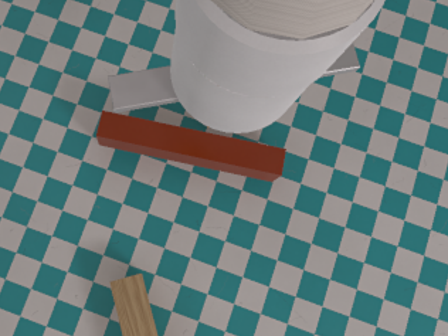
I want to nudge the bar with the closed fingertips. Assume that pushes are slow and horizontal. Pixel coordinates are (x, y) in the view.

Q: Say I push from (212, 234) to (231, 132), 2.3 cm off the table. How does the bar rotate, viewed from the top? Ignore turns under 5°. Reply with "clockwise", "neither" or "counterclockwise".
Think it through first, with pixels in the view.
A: In the view, it goes mostly up.
The center of mass is at (189, 147).
The push's line passes right of the center of mass.
Pushing up, right of the center of mass, turns it counterclockwise.
Answer: counterclockwise
